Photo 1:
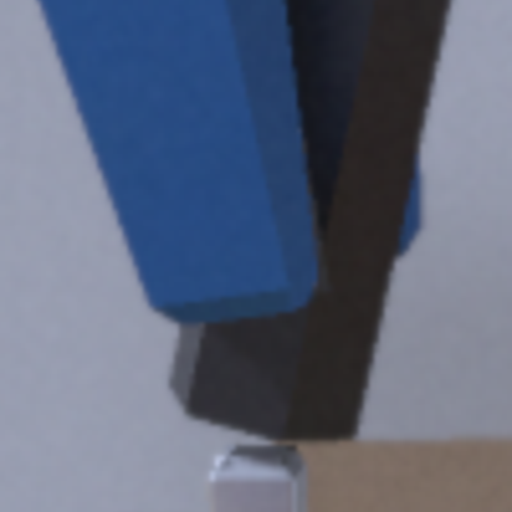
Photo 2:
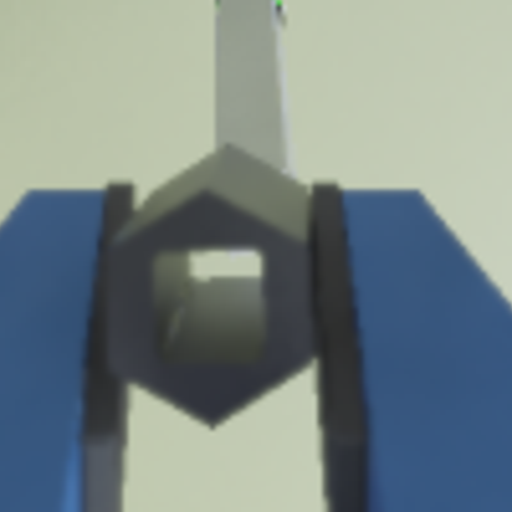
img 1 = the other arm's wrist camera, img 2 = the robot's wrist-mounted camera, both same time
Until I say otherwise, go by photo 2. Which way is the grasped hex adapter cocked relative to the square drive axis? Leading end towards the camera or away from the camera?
Away
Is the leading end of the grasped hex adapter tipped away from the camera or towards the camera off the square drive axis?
Away
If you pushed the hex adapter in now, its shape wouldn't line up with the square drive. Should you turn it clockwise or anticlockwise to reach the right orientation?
Turn it anticlockwise.
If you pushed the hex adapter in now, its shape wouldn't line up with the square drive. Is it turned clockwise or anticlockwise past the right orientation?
It's turned clockwise past it.
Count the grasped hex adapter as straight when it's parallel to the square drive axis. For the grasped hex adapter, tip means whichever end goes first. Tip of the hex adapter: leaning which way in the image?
Right
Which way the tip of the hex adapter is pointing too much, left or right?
It points too much to the right.
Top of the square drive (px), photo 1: (256,451)
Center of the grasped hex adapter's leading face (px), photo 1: (260,415)
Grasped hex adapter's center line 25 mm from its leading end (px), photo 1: (331,78)
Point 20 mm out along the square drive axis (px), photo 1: (248,173)
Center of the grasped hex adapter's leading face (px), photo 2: (231,234)
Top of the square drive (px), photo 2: (258,220)
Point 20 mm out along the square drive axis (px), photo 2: (263,312)
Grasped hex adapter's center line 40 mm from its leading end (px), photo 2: (209,304)
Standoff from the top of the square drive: 2 mm
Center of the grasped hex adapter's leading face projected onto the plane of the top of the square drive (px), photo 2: (231,225)
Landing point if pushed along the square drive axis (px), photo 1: (261,444)
